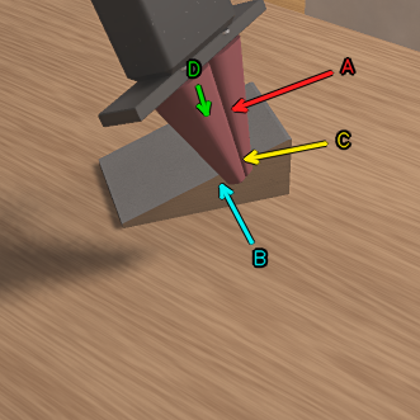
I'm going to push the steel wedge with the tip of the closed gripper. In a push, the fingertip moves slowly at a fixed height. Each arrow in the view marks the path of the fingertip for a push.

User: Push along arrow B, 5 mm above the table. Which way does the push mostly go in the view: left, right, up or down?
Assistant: up

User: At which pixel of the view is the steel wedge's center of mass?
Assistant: (213, 156)

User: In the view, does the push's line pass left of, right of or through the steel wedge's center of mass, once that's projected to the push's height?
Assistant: Through it

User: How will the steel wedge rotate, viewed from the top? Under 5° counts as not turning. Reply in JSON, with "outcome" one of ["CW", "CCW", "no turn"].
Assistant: {"outcome": "no turn"}
